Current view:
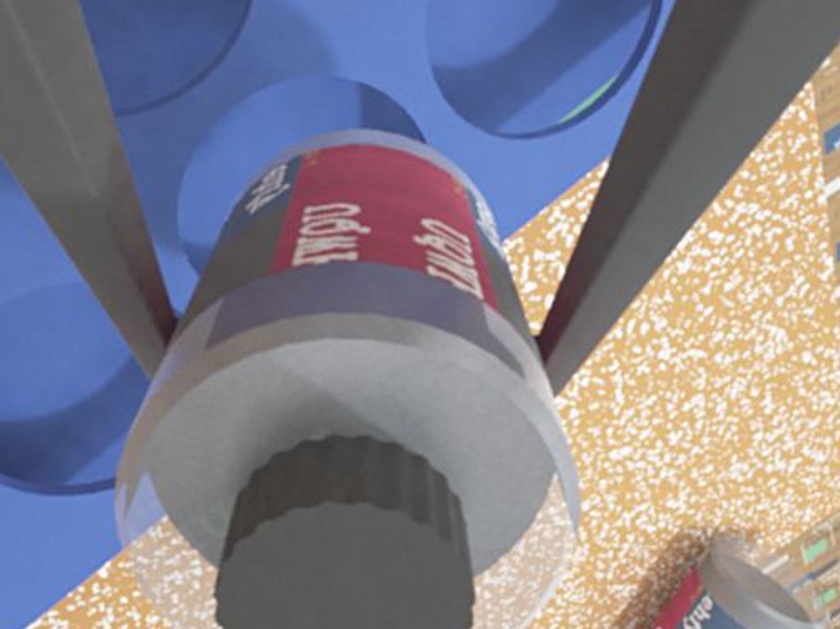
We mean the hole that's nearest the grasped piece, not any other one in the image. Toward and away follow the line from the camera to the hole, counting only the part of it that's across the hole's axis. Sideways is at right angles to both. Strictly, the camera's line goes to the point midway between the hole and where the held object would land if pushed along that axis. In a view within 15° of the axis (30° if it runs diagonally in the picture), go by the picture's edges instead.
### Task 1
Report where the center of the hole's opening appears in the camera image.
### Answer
(311, 207)
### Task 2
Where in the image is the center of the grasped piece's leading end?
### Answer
(361, 264)
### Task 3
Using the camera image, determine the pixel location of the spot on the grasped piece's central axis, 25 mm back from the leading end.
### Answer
(358, 319)
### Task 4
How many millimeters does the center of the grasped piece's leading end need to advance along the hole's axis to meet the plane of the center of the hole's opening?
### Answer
31.4 mm
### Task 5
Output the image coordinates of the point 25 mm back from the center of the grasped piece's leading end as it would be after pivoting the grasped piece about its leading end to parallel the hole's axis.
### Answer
(410, 332)
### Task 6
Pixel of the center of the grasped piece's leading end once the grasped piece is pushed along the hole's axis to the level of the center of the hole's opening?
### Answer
(312, 196)
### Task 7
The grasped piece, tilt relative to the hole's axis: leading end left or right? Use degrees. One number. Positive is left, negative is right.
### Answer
-13.6
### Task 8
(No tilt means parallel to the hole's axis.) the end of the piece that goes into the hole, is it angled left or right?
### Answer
right
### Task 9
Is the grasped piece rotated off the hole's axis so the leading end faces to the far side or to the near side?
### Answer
far side
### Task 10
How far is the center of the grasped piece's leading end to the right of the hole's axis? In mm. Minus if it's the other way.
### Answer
+1.5
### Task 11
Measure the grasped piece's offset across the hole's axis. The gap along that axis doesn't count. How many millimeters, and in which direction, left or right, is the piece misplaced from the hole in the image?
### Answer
1.5 mm, right
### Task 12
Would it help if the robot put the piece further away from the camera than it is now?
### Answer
Yes
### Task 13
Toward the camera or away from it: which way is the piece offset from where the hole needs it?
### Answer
Toward
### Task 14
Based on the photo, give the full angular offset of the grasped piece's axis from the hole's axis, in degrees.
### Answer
22.5
